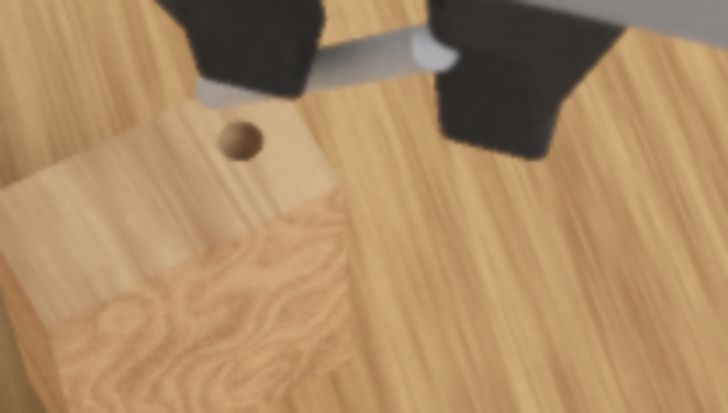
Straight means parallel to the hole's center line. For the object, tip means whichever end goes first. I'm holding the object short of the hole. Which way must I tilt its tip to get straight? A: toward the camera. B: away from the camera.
A
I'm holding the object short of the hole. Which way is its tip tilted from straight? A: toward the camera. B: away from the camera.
B
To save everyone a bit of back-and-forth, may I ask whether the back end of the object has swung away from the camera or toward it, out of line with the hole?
Toward
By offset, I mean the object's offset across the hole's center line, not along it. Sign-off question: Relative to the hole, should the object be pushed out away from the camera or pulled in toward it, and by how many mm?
Out away from the camera, 6.1 mm
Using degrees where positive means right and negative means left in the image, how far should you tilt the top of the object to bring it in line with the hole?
-16.9°
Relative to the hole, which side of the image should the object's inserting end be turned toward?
Right
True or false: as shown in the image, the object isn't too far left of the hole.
False
